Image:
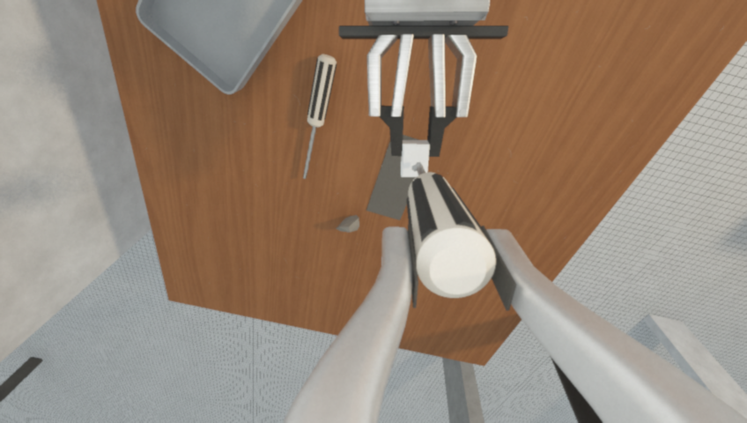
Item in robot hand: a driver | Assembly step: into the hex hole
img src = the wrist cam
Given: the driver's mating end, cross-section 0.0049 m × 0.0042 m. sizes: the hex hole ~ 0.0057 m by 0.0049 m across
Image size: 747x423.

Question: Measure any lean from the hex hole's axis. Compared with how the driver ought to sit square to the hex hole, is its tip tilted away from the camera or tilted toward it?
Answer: Away from the camera
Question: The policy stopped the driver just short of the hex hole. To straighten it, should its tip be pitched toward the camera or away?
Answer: Its tip should be pitched toward the camera.
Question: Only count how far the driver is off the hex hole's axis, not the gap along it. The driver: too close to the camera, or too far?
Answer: Too close
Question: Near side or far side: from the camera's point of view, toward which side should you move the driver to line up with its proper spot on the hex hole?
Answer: Far side
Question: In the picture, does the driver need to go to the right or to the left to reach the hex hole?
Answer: It needs to go to the left.
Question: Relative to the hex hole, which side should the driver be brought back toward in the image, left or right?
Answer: Left
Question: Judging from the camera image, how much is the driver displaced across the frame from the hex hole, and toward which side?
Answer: 3.1 mm toward the right
